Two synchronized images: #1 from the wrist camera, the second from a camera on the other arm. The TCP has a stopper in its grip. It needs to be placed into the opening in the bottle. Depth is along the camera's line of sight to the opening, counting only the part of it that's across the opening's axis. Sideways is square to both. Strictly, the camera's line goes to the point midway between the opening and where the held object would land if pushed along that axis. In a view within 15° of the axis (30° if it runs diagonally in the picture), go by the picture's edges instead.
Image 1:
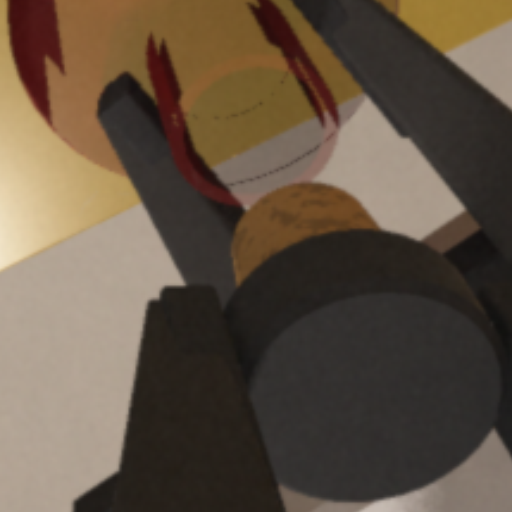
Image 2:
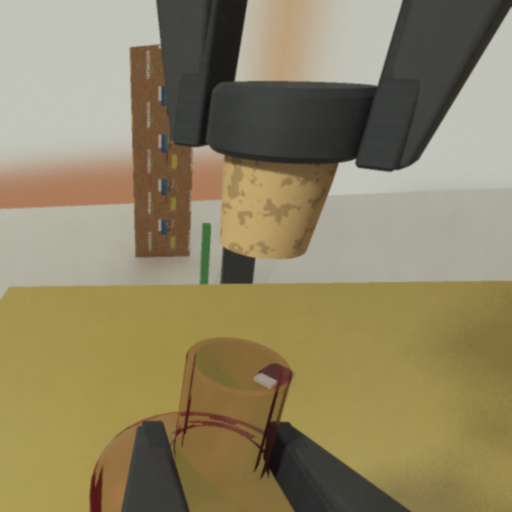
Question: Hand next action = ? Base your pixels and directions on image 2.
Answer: It's lined up and straight, so push it straight in.
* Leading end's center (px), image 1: [302, 244]
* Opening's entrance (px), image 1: [254, 132]
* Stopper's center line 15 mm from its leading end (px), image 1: [339, 328]
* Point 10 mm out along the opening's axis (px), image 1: [271, 170]
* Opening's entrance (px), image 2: [237, 363]
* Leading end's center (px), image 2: [262, 243]
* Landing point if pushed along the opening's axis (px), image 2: [237, 363]
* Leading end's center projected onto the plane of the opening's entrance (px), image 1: [253, 132]

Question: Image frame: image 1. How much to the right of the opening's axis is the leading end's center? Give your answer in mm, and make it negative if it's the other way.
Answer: 0
